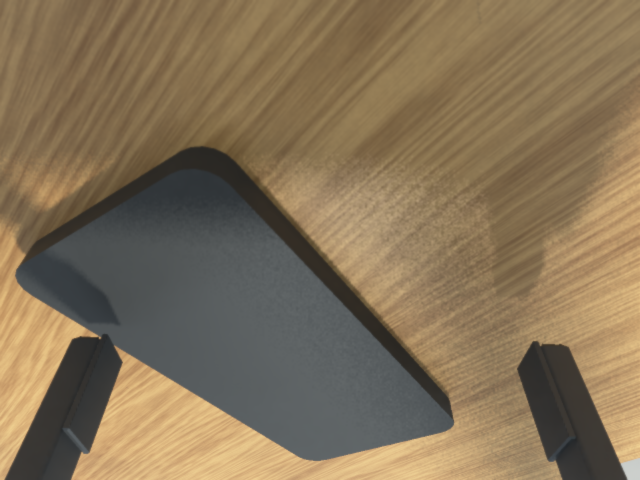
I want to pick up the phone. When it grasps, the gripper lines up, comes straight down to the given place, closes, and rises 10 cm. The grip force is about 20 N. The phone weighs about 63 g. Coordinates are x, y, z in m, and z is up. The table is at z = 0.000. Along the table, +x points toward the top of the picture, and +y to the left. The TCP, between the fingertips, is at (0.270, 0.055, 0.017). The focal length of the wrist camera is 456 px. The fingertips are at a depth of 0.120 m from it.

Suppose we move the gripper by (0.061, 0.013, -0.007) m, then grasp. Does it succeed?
No
